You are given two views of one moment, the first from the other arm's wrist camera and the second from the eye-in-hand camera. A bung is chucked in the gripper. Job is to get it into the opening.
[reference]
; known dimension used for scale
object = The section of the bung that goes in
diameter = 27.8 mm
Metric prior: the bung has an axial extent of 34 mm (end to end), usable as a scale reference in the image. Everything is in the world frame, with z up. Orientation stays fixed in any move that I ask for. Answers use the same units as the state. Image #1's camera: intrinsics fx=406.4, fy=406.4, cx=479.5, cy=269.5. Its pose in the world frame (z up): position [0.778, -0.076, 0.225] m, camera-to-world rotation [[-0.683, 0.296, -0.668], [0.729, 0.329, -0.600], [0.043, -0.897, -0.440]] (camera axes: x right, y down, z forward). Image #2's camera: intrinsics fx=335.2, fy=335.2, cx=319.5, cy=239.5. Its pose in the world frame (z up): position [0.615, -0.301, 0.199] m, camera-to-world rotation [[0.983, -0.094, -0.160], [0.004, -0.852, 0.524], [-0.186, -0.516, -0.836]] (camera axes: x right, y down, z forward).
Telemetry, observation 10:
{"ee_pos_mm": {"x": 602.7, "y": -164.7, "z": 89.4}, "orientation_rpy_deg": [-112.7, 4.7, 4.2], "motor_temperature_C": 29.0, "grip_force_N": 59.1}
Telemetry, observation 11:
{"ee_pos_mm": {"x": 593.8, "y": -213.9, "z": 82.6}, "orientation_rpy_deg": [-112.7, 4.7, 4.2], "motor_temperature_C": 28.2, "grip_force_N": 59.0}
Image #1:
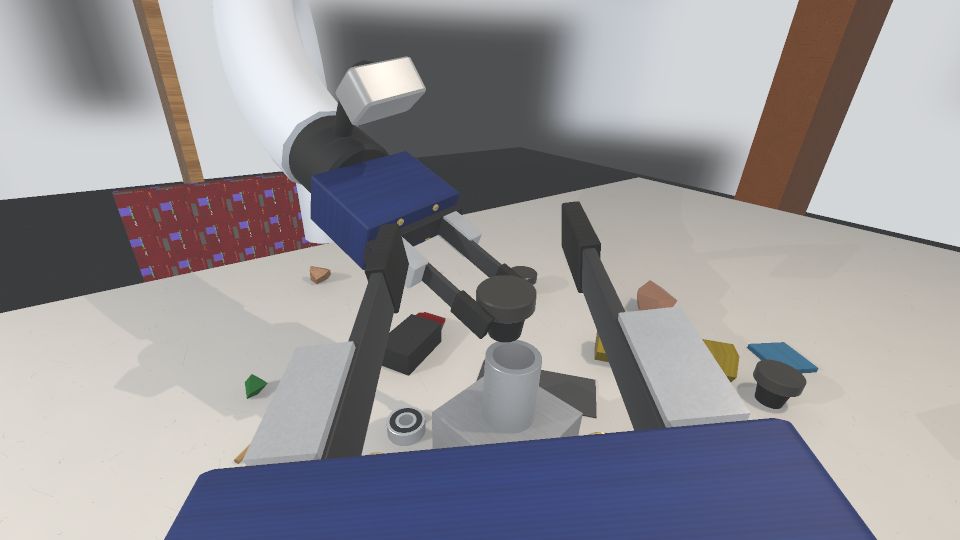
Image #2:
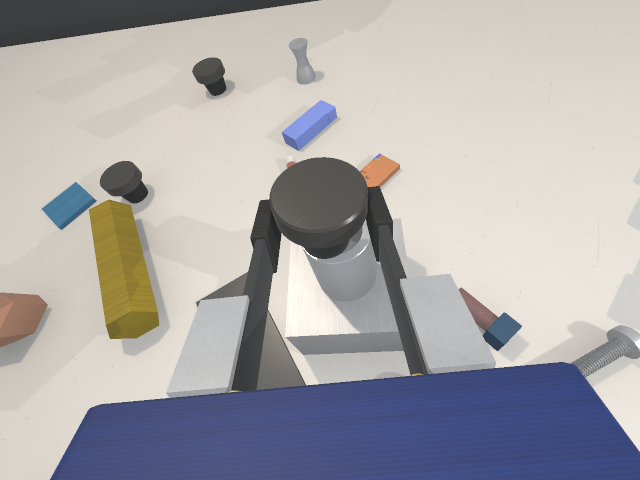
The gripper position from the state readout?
{"x": 593.8, "y": -213.9, "z": 82.6}

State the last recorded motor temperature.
28.2 C

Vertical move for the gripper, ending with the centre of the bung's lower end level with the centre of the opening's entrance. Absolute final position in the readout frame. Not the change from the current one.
{"x": 593.8, "y": -213.9, "z": 70.2}
